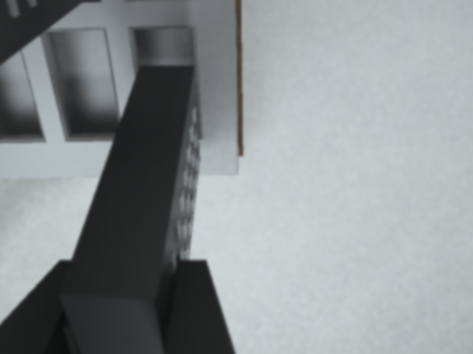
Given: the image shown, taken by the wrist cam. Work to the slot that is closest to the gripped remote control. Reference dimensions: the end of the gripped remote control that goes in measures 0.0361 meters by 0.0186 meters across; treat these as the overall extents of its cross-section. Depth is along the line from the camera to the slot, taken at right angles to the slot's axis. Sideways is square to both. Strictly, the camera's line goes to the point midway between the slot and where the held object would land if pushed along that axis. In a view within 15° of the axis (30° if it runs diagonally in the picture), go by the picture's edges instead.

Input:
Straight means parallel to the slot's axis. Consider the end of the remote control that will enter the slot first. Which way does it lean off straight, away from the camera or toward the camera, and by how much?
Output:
Toward the camera, 7°

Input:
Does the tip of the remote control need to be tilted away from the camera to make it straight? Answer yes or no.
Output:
yes

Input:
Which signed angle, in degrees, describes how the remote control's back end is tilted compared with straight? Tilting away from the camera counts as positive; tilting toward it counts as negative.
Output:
+7°

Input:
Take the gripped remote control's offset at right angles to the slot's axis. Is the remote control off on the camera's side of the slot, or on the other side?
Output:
the other side

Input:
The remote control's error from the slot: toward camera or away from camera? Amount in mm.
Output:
Away from camera, 6 mm.

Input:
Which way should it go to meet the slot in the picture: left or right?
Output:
Left

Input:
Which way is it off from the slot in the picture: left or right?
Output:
Right

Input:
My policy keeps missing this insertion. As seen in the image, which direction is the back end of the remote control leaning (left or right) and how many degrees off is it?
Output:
Right, 2 degrees
